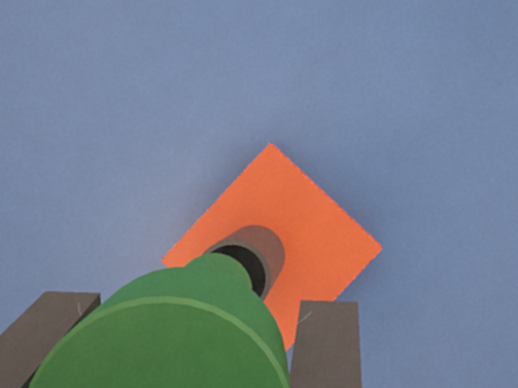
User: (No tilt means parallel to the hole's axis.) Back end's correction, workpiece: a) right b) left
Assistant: b

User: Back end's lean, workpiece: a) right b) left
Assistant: a

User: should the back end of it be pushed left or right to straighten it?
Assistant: left

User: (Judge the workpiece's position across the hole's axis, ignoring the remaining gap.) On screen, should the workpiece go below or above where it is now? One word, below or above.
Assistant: below

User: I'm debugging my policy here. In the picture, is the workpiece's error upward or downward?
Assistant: Upward
